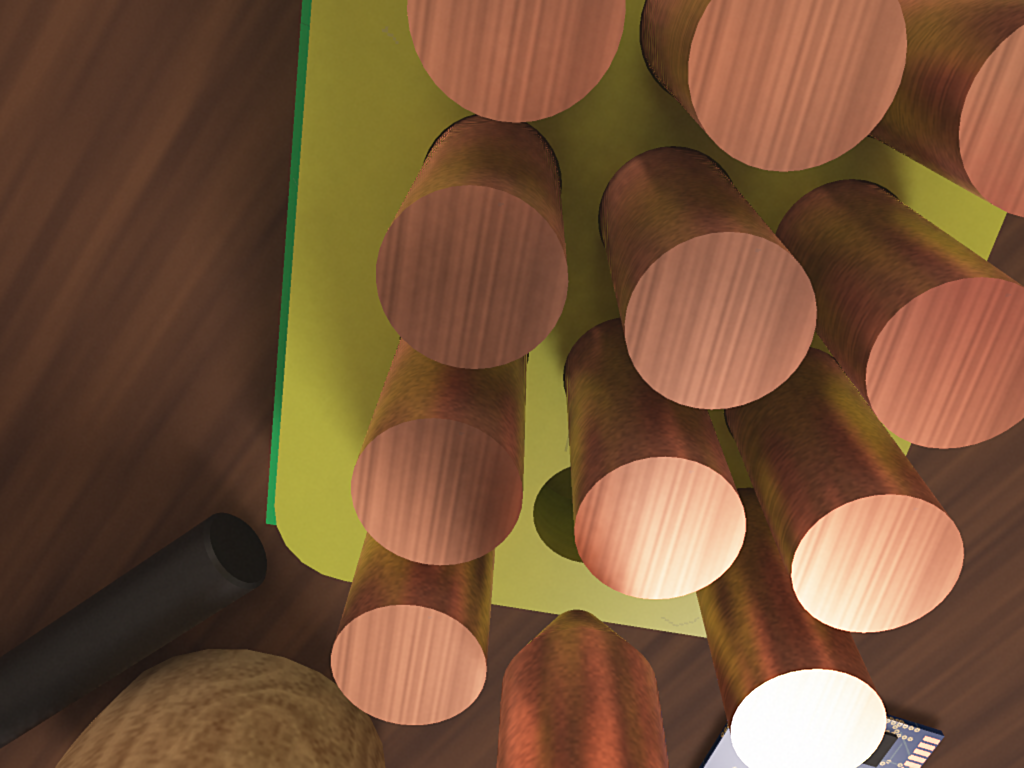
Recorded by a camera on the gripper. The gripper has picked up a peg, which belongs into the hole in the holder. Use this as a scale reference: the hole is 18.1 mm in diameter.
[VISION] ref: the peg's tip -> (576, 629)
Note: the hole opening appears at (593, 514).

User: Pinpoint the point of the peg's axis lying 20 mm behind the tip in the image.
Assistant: (581, 758)

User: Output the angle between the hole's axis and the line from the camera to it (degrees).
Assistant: 34°

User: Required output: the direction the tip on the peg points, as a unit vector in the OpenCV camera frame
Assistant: [0.04, -0.43, 0.90]

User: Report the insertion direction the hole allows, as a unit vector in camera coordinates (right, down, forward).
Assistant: [0.03, -0.43, 0.90]

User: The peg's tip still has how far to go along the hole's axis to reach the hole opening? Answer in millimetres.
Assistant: 28 mm

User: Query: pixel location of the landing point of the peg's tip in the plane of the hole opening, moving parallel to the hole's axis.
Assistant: (569, 506)

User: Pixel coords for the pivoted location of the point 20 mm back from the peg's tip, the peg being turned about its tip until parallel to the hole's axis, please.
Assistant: (583, 758)

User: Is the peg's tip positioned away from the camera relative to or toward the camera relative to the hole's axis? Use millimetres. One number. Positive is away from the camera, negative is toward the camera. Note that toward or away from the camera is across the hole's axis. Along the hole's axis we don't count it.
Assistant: -2

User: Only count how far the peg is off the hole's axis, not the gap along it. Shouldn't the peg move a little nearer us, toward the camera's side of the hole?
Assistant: No

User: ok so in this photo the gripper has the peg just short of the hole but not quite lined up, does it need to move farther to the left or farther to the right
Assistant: farther to the right

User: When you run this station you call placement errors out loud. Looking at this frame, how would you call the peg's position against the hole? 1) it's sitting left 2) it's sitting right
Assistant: 1
